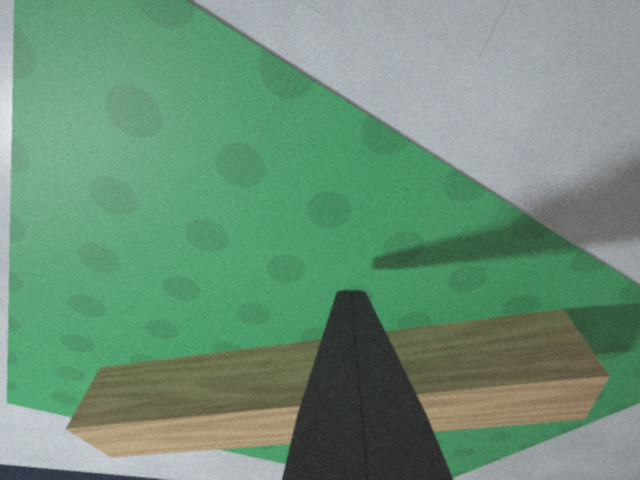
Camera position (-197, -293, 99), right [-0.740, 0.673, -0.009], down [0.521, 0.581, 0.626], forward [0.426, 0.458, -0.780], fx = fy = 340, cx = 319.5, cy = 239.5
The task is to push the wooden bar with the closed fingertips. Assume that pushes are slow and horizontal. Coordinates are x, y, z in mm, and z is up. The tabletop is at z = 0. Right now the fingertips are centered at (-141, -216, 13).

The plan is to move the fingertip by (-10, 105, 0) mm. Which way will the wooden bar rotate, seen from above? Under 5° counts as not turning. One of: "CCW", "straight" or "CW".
CW

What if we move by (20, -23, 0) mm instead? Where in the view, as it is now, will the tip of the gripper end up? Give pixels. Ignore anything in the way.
(268, 287)
